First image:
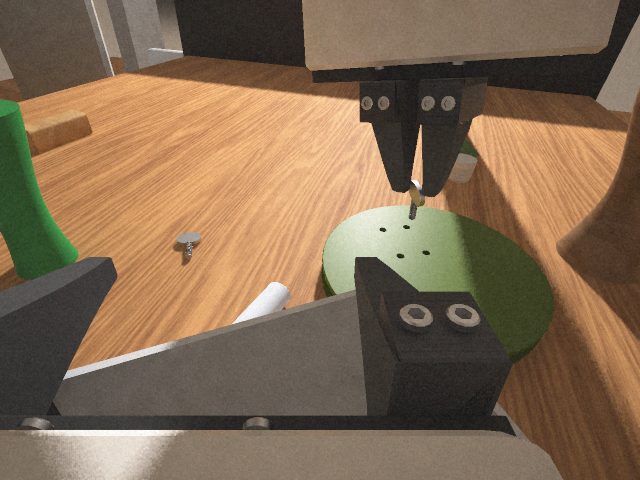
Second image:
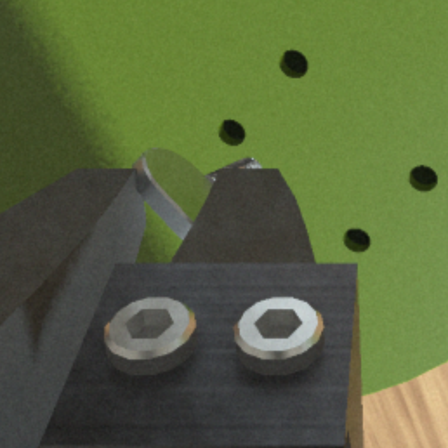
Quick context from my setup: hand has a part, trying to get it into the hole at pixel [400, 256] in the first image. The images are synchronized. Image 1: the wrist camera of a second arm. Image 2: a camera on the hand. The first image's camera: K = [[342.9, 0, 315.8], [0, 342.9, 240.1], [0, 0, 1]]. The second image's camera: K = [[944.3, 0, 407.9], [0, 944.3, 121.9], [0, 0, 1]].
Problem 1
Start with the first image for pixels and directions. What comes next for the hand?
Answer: Swing the part's back end 2.2° right and 16.0° away from the camera, pivoting on its tip. Shift the part 1.2 mm left and 6.5 mm towards the camera. Then slide it straight in.
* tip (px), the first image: [411, 217]
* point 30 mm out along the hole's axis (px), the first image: [410, 213]
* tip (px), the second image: [249, 171]
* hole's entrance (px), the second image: [293, 64]
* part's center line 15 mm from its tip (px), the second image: [202, 193]
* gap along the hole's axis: 23.8 mm
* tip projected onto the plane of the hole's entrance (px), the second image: [299, 103]
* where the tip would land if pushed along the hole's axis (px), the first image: [403, 250]
